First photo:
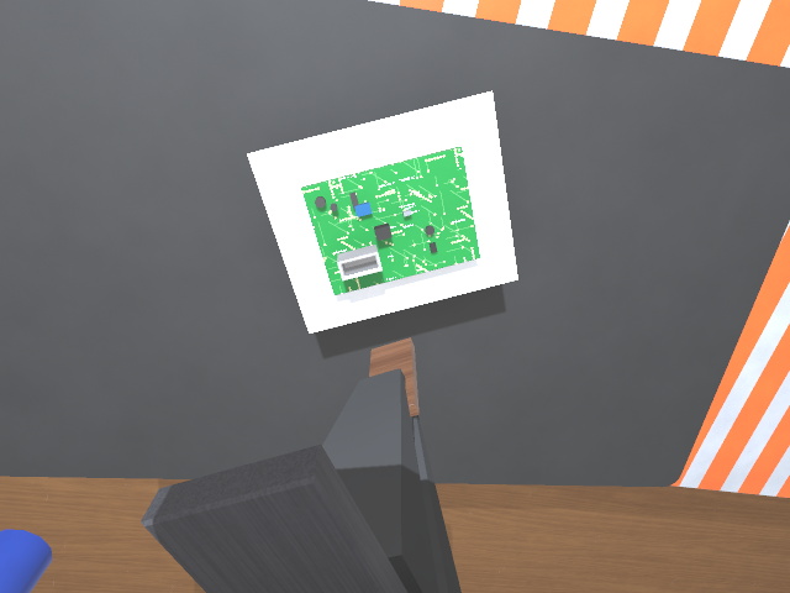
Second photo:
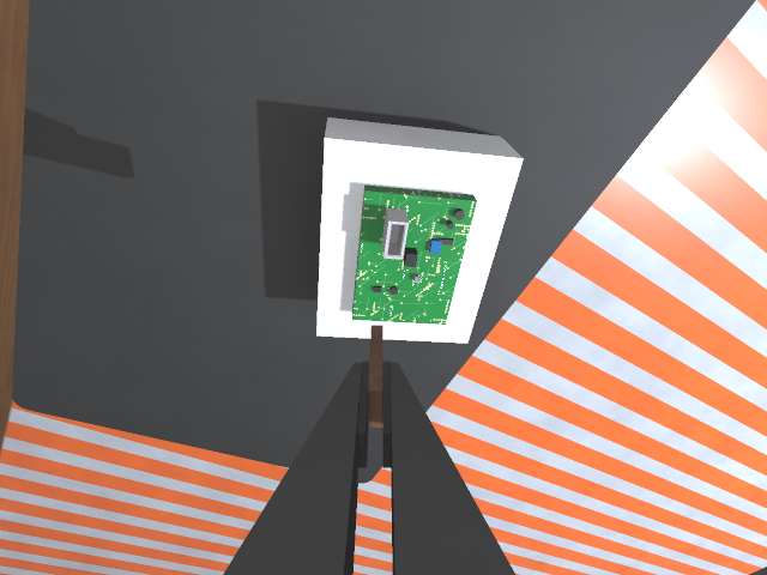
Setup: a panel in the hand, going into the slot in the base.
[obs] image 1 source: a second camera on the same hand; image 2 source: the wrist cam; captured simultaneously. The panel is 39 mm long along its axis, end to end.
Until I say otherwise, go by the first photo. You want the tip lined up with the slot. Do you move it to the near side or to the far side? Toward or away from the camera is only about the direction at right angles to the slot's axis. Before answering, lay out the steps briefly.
The first photo: tip at (392, 348), slot at (360, 266)
The second photo: tip at (377, 342), slot at (395, 240)
Let g be the gap along the axis, d the offset away from the first photo's camera, and s the offset to the right in the first photo
s ≈ 8.8 mm
In the first photo it looks 32.1 mm out along the axis: 0.28 g + 0.96 d - 0.06 s = 32.1
In the second photo it looks 38.0 mm out along the axis: 0.47 g - 0.35 d + 0.81 s = 38.0
Solving: g = 74.8 mm, d = 12.2 mm
Answer: near side
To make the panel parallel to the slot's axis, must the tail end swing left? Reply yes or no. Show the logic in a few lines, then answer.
Tip at (392, 348)
10 mm back along its center line: (392, 362)
If it were straight, that would be at (395, 360)
The difference has a component of 3.1 px left
At about 2.75 px/mm, that's 3.1 / 2.75 = 1.1 mm
Its tail end leans asin(1.1 / 10) = 6° that way, so its tip points right
Answer: no
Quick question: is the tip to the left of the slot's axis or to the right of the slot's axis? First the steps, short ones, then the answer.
Tip at (392, 348), slot at (360, 266)
Gap along the axis ≈ 74.3 mm
Pushed straight in, it lands at (379, 285)
Its miss has a component of 16.6 px right
Scale that way ≈ 1.89 px/mm
Offset = 16.6 / 1.89 = 8.8 mm
Answer: right
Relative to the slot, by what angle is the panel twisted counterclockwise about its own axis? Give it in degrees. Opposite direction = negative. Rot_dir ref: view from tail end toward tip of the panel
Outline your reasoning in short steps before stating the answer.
Across its tip, its midline runs from (373, 353) to (412, 342)
Matched to the slot, that would run from (372, 351) to (413, 344)
So it's rolled about 7° counterclockwise
Answer: 7
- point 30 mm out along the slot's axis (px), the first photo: (361, 284)
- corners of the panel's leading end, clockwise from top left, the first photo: (371, 349), (410, 337), (414, 346), (375, 358)
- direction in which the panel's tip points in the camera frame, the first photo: [0.00, -0.47, 0.88]
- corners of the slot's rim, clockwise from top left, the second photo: (391, 224), (404, 225), (399, 256), (387, 255)
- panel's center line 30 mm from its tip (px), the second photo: (376, 391)
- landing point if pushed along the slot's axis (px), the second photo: (369, 251)
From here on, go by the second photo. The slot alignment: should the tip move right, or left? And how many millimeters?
right, 14.5 mm
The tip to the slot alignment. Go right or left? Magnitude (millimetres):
right, 14.5 mm
